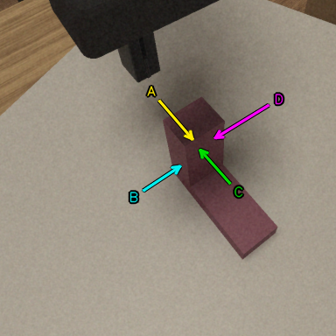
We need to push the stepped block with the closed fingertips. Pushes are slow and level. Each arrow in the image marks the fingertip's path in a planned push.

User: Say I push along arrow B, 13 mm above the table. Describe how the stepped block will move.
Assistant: It slides, and turns clockwise by about 15° (seen from above).
